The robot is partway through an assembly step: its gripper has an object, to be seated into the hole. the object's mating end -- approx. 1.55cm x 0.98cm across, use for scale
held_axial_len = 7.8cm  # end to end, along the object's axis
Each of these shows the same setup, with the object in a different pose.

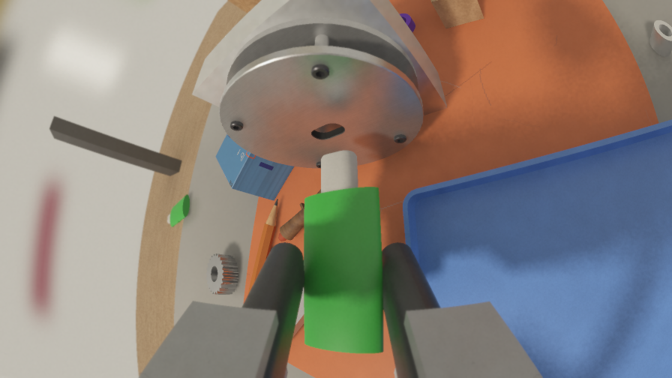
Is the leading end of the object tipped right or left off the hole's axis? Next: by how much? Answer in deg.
left, 1°
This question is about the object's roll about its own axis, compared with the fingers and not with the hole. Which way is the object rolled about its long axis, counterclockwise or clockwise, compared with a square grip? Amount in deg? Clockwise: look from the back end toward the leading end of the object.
counterclockwise, 27°
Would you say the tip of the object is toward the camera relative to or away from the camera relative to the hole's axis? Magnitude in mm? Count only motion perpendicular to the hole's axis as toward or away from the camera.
toward, 3.5 mm
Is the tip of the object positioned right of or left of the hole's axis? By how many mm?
right, 4.9 mm
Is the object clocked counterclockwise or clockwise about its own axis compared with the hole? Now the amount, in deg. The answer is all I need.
clockwise, 11°
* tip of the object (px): [338, 156]
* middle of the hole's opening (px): [327, 131]
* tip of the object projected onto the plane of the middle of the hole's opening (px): [338, 128]
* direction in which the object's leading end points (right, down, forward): [-0.01, -0.96, 0.29]
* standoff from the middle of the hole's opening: 14.3 mm

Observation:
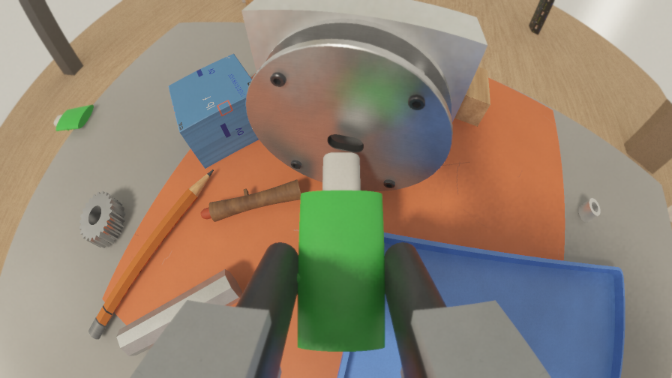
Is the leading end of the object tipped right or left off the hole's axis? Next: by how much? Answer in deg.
left, 14°
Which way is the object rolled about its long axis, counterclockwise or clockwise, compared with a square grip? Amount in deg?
0°
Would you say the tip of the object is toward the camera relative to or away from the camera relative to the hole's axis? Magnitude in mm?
toward, 0.1 mm
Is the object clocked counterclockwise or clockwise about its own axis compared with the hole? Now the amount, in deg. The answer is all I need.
0°
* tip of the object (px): [341, 157]
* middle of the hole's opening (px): [345, 143]
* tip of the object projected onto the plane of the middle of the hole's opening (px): [345, 143]
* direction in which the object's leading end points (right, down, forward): [0.00, -0.95, 0.32]
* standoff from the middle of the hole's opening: 7.8 mm

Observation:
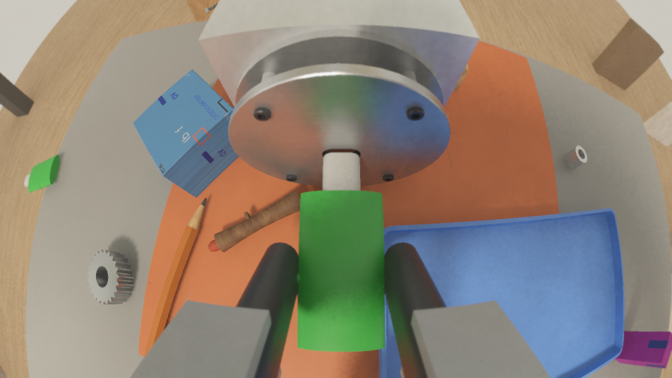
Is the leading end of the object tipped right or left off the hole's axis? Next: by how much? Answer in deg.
0°
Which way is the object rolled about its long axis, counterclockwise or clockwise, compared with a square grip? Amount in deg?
0°
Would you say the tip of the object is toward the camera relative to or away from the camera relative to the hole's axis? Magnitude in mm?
0.0 mm
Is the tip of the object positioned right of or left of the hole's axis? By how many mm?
0.0 mm
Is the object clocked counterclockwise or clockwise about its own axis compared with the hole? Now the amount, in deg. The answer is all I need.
0°
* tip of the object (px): [341, 157]
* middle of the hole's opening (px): [341, 154]
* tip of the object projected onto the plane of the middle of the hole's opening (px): [341, 154]
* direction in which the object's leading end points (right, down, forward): [0.00, -0.95, 0.32]
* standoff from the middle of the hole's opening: 1.3 mm

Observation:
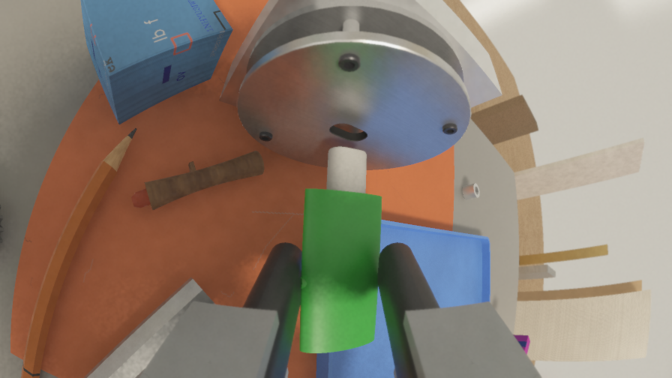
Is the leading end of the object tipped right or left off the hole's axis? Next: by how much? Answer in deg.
left, 1°
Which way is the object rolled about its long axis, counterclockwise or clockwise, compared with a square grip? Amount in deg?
clockwise, 28°
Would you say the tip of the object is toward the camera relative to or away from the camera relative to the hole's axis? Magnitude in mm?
0.0 mm
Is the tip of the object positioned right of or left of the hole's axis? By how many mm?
0.0 mm
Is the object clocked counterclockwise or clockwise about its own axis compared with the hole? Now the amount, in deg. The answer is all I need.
counterclockwise, 9°
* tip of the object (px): [347, 151]
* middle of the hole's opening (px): [348, 132]
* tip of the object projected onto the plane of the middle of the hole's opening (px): [348, 132]
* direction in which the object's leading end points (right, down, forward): [0.04, -0.99, 0.13]
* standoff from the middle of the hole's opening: 8.4 mm

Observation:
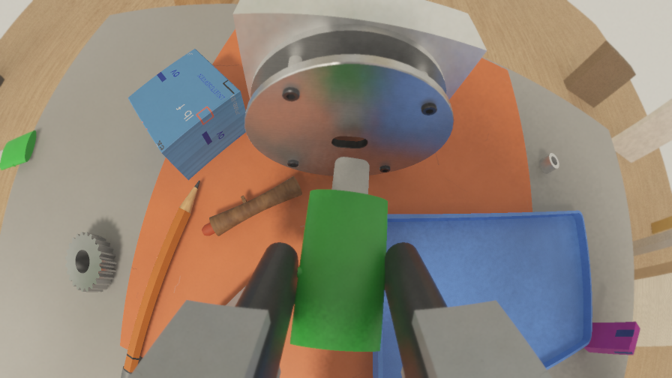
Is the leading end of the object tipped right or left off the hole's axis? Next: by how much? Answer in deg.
right, 5°
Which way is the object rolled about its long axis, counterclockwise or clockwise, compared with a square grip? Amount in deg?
clockwise, 7°
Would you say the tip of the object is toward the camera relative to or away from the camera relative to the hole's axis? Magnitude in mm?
away, 2.7 mm
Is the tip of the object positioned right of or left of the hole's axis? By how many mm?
right, 0.9 mm
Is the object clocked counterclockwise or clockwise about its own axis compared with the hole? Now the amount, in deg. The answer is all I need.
counterclockwise, 1°
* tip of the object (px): [352, 163]
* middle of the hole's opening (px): [349, 142]
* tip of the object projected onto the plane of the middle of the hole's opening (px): [351, 145]
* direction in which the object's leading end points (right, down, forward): [0.09, -0.89, 0.44]
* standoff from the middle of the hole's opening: 9.4 mm

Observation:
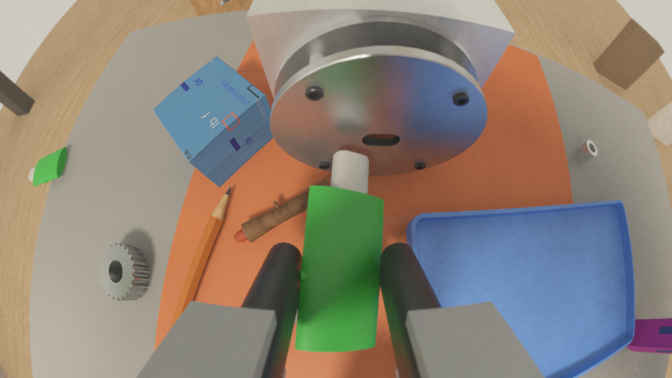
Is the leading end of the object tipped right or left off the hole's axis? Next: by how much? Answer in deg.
right, 4°
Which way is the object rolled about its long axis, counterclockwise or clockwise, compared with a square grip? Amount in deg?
clockwise, 25°
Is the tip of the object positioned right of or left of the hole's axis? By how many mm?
left, 13.1 mm
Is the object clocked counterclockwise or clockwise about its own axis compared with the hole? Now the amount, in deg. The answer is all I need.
clockwise, 25°
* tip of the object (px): [351, 156]
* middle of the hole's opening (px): [381, 140]
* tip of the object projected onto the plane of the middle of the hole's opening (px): [351, 141]
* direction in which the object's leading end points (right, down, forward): [0.08, -0.95, 0.29]
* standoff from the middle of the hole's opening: 7.5 mm
